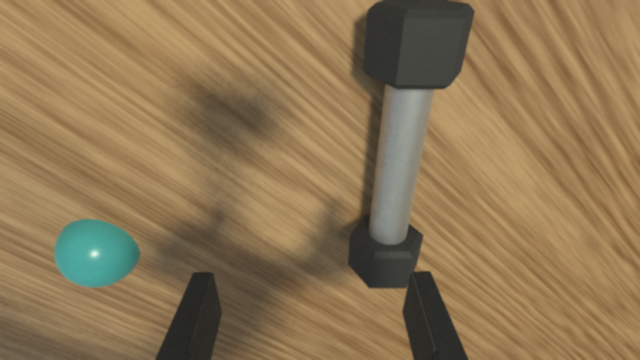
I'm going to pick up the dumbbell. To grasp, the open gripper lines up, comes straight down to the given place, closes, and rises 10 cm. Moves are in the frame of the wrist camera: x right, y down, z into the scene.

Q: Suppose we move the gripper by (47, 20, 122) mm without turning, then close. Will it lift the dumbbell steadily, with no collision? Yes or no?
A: No

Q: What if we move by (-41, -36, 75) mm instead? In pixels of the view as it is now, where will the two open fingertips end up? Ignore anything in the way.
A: (181, 182) and (297, 182)

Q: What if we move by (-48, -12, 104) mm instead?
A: (188, 221) and (289, 221)
